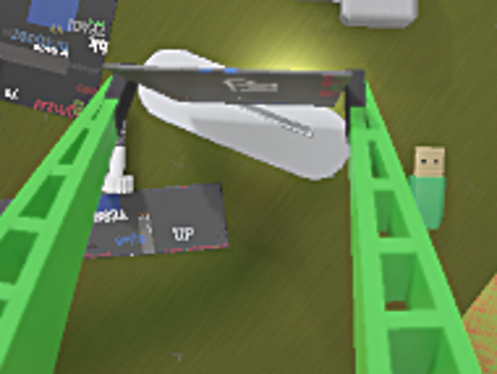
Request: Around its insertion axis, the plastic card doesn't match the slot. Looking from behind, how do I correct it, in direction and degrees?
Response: Clockwise by 20°
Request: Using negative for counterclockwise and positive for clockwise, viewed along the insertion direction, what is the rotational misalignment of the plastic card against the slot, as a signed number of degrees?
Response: -20°
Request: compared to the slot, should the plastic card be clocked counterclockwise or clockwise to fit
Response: clockwise
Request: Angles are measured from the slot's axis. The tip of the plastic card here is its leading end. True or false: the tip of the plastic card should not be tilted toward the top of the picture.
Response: False
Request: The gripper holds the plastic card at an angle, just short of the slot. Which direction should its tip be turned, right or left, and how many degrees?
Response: Left, 2 degrees
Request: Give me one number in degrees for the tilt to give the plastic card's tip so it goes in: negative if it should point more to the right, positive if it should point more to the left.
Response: +2°
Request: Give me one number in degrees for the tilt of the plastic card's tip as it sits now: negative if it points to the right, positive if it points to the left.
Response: -2°
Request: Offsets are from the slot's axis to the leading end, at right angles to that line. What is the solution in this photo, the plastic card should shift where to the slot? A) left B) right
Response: A
